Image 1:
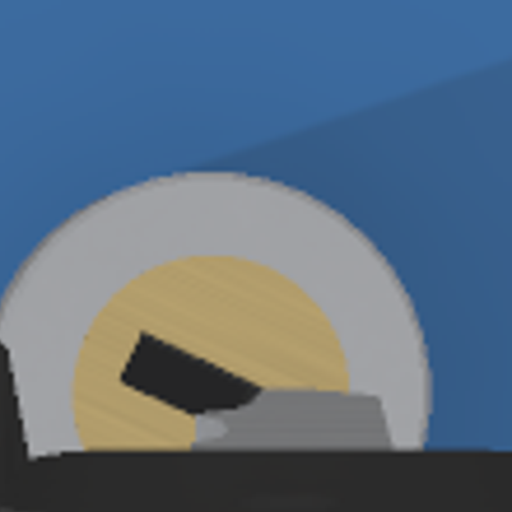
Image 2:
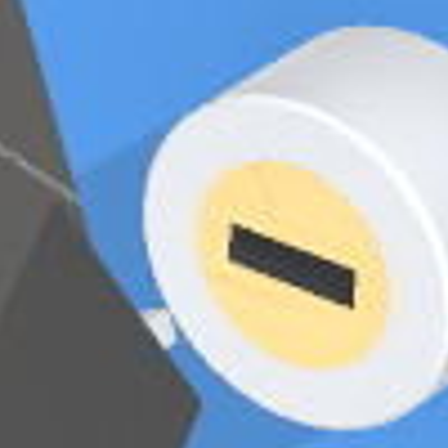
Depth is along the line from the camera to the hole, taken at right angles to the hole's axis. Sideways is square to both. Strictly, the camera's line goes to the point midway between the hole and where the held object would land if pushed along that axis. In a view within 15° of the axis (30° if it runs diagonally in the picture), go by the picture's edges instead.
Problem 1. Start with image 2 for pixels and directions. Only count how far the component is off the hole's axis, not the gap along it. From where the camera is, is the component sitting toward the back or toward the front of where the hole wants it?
back
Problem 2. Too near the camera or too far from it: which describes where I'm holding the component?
Too far from it.
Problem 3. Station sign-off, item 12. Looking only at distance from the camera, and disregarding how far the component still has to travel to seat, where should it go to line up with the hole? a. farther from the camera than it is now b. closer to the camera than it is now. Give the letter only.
b
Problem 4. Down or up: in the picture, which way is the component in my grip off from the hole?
up
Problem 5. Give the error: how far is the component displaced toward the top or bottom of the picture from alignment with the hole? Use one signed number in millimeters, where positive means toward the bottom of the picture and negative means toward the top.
-1.5 mm
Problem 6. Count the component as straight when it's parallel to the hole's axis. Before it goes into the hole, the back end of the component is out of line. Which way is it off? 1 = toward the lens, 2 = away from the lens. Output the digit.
1
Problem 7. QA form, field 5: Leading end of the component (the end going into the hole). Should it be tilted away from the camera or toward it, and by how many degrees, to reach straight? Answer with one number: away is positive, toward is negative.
-7°
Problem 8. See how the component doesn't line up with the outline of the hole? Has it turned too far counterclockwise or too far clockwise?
counterclockwise
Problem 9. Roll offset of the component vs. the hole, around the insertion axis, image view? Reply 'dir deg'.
ccw 25
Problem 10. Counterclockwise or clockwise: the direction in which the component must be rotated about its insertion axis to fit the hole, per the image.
clockwise
